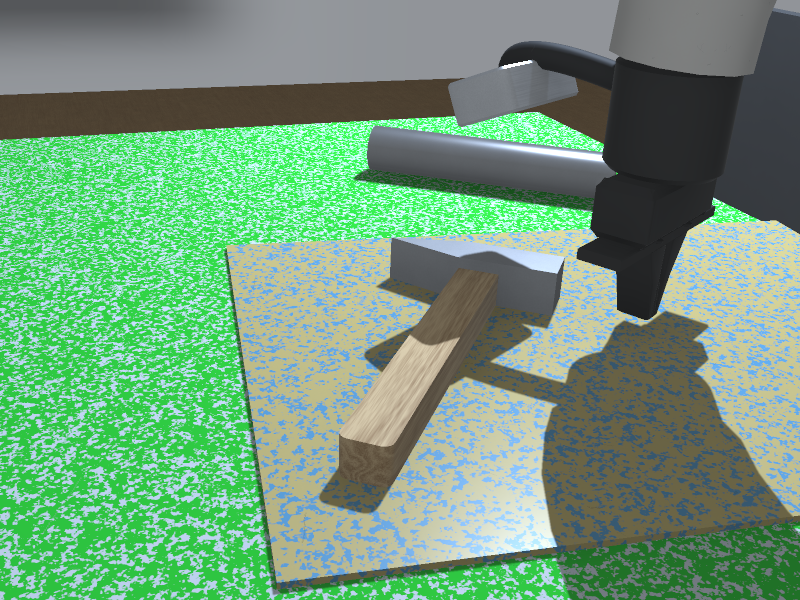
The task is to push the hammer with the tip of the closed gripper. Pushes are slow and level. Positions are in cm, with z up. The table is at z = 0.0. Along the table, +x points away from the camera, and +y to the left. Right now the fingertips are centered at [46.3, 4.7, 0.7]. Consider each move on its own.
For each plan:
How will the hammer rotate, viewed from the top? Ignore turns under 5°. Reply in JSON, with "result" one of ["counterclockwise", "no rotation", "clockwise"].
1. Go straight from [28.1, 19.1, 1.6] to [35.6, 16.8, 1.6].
{"result": "no rotation"}
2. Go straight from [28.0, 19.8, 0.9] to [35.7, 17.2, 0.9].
{"result": "no rotation"}
